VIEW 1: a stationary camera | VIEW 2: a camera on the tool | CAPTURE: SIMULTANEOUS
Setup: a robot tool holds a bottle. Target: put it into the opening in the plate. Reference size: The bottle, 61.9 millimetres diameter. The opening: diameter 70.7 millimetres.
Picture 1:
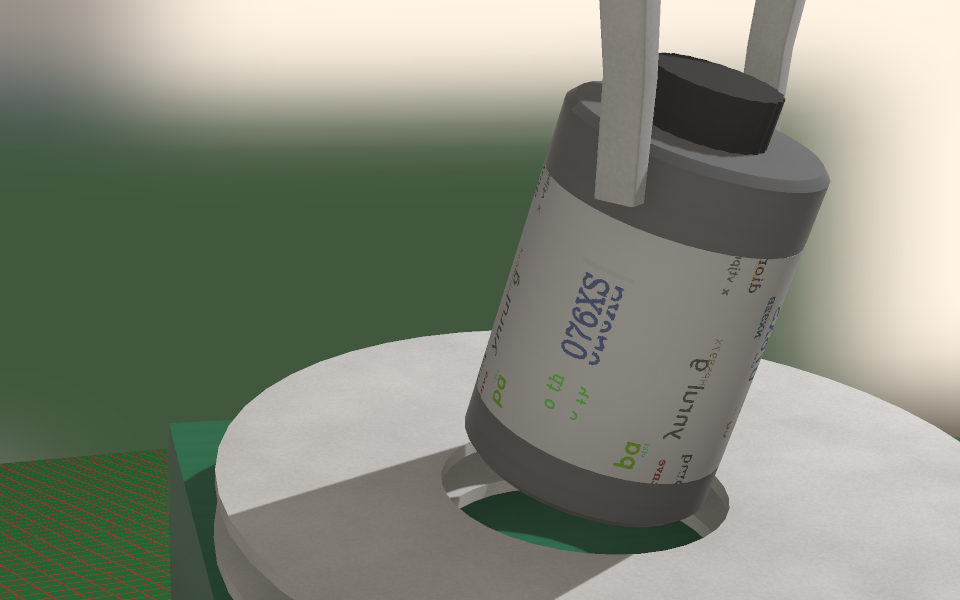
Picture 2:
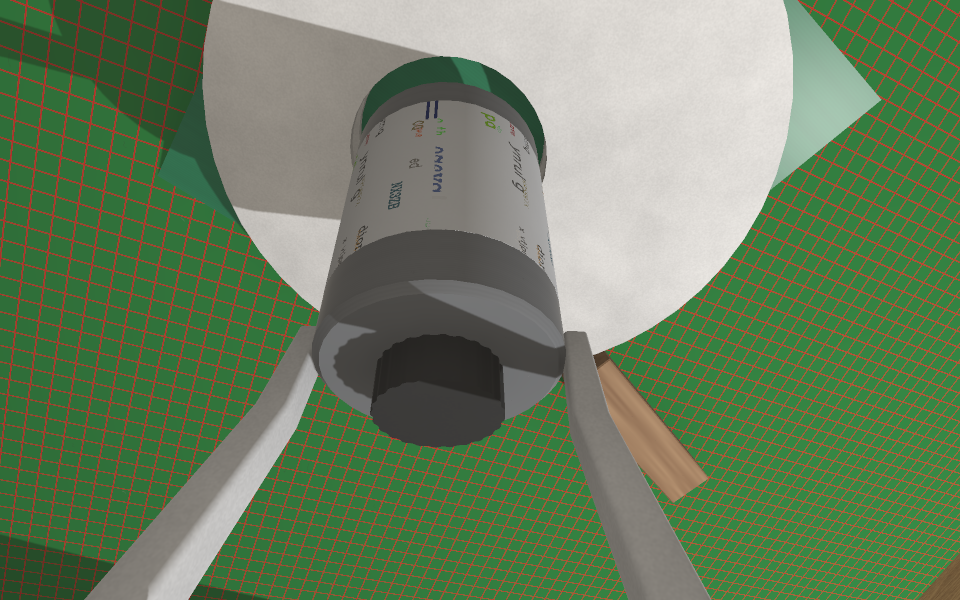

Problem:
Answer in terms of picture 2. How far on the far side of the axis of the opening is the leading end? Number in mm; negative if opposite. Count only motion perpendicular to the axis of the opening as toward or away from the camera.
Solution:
-1.5
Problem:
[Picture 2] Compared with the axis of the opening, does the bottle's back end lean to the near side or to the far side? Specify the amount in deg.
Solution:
far side, 11°
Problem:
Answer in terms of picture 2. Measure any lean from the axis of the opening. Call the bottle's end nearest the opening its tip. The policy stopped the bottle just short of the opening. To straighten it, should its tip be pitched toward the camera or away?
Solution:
Its tip should be pitched away from the camera.
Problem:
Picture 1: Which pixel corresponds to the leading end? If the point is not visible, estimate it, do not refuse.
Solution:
(583, 458)
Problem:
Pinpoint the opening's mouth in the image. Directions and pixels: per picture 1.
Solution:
(584, 484)
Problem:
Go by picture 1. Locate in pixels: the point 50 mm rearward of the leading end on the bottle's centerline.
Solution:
(648, 276)
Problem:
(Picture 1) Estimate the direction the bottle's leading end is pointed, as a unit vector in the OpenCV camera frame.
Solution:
[-0.27, 0.89, 0.37]
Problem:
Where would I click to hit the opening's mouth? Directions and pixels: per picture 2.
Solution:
(448, 161)
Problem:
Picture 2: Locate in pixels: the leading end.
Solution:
(448, 164)
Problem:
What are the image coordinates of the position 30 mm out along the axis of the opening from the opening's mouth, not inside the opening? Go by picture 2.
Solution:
(439, 198)
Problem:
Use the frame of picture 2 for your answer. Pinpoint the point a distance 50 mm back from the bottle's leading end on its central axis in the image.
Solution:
(444, 265)
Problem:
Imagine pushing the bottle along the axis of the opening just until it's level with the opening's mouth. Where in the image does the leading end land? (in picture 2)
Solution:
(449, 157)
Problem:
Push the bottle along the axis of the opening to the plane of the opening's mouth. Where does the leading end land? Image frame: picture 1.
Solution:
(581, 481)
